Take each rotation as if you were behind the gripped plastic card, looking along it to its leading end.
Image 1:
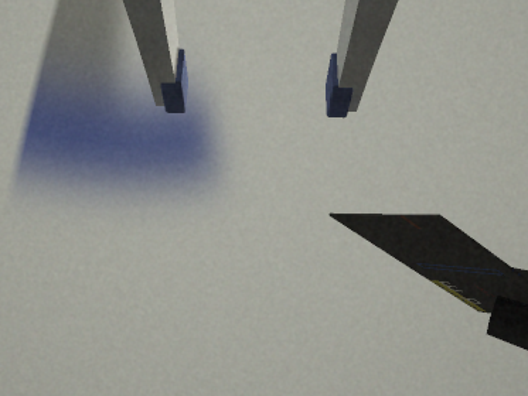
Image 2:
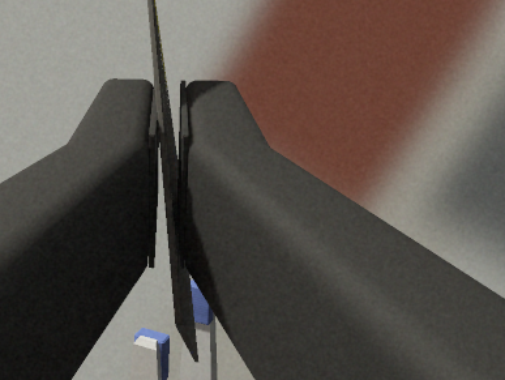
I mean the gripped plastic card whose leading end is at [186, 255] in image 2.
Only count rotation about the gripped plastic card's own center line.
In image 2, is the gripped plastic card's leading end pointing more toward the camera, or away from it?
away
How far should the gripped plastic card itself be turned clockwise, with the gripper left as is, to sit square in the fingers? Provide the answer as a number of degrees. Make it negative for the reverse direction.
6
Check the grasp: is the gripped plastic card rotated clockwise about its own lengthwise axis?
no
